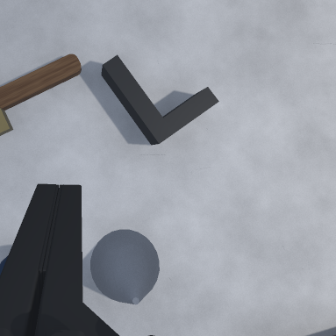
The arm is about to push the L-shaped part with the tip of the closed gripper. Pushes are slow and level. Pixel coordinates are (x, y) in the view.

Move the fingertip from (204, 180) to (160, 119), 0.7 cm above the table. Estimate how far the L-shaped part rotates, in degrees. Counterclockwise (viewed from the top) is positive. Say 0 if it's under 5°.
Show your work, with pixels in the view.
In the view, it goes mostly up.
The center of mass is at (153, 105).
The push's line passes through the center of mass.
Pushing up, through the center of mass, slides it with almost no turn.
Answer: 0
